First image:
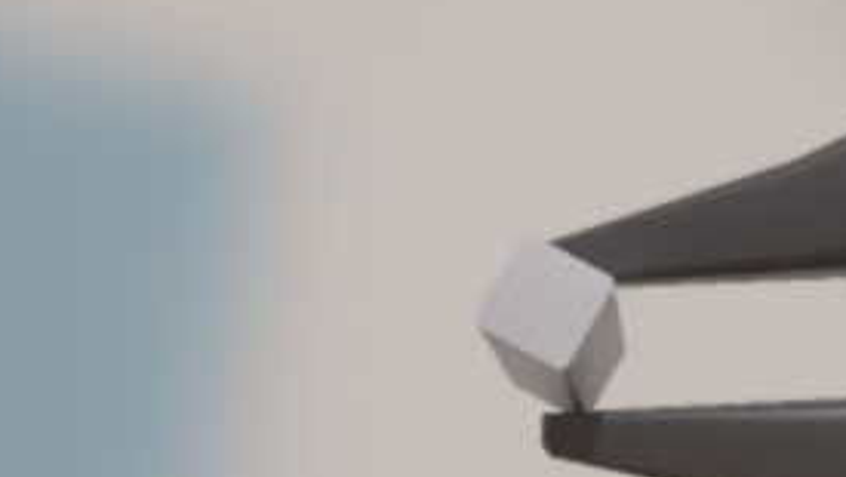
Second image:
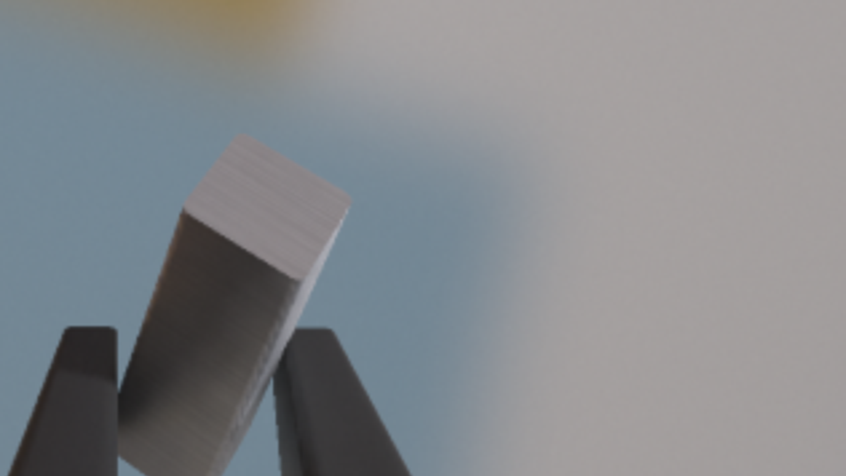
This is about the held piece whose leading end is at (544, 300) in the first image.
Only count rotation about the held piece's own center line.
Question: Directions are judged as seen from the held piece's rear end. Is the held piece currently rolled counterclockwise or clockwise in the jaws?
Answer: Counterclockwise
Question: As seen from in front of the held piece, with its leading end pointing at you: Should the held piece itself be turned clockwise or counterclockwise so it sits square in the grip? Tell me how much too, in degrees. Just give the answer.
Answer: 31° counterclockwise
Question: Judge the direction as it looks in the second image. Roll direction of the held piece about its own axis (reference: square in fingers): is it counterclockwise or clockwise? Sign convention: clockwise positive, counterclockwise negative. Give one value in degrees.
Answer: 31
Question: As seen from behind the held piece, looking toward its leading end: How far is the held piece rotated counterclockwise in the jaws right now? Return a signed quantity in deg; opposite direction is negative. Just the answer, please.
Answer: 31
